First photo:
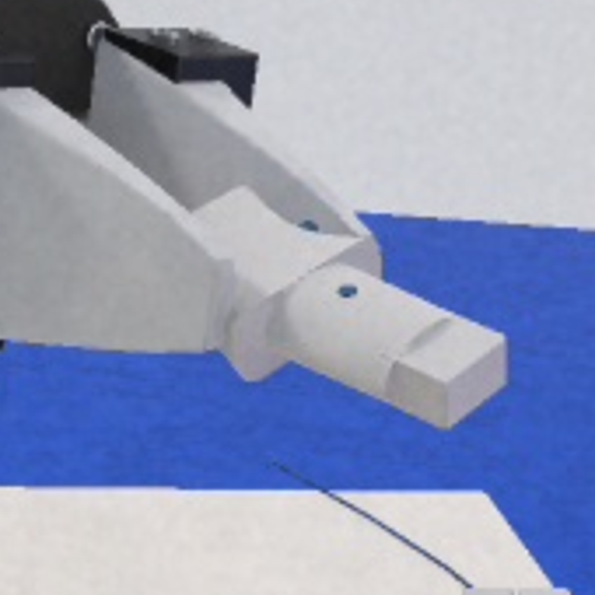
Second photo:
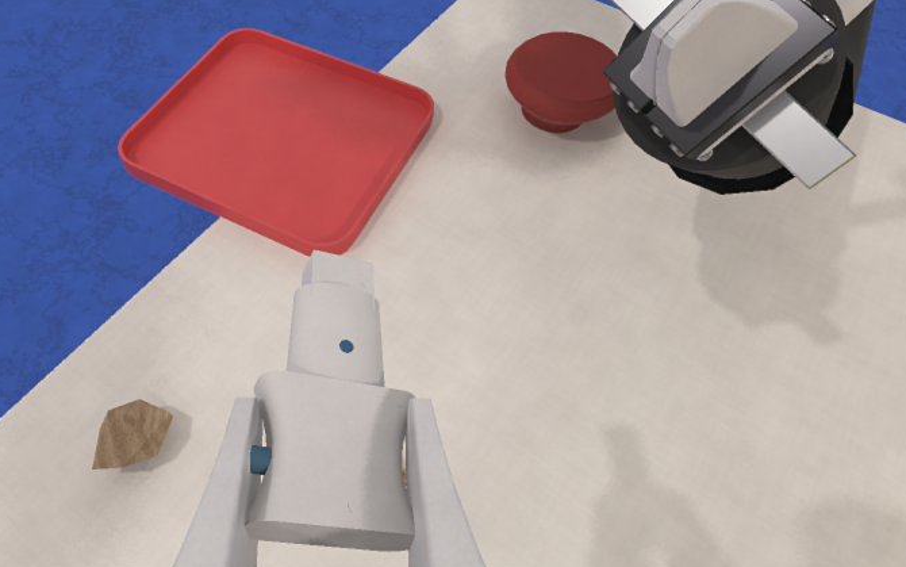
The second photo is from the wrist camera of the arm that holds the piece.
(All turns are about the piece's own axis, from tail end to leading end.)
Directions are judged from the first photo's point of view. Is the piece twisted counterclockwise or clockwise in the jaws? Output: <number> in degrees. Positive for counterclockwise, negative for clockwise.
19
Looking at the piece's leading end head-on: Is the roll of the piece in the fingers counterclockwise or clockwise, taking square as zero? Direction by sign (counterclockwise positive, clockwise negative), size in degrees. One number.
19
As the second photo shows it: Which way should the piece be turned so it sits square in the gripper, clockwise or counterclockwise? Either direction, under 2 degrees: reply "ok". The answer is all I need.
Counterclockwise
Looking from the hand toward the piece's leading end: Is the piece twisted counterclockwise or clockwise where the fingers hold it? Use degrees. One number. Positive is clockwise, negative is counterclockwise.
19
